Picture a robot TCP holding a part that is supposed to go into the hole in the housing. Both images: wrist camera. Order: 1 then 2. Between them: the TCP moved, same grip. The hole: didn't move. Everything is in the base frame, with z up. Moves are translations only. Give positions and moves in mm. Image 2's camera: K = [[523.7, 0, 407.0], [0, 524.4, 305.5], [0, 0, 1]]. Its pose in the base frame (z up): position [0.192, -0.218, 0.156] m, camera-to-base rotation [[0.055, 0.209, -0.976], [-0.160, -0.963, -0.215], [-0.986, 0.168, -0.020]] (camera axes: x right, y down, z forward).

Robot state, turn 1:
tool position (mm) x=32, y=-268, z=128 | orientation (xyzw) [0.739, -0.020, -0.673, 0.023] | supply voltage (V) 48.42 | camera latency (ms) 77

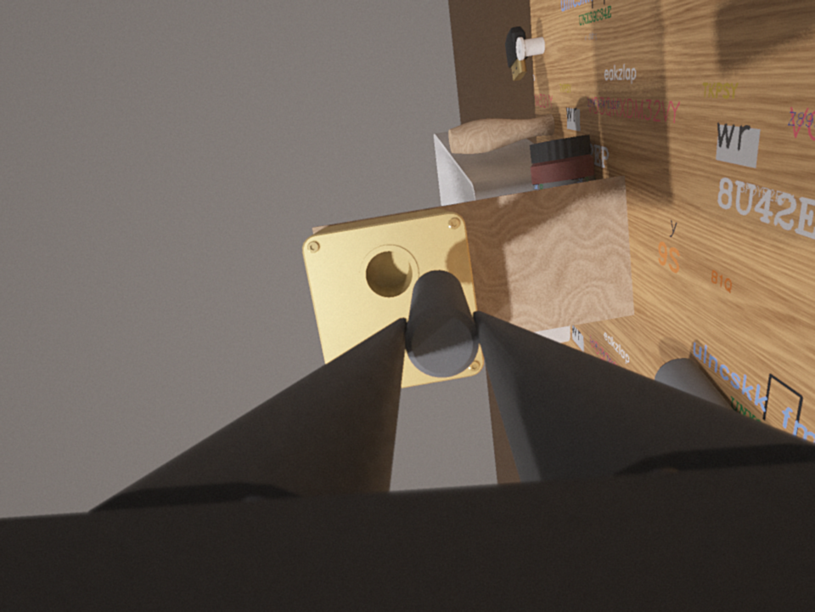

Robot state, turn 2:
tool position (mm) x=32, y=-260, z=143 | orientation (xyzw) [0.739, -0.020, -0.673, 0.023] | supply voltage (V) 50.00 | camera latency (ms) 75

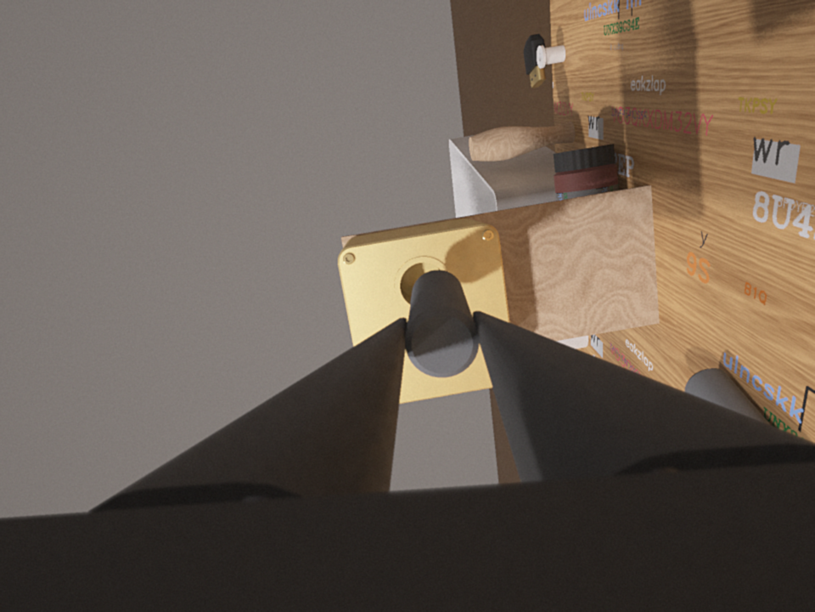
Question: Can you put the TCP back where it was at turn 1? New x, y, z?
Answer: x=32, y=-268, z=128
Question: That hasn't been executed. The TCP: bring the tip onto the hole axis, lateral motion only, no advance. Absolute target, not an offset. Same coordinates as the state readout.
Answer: x=32, y=-262, z=146
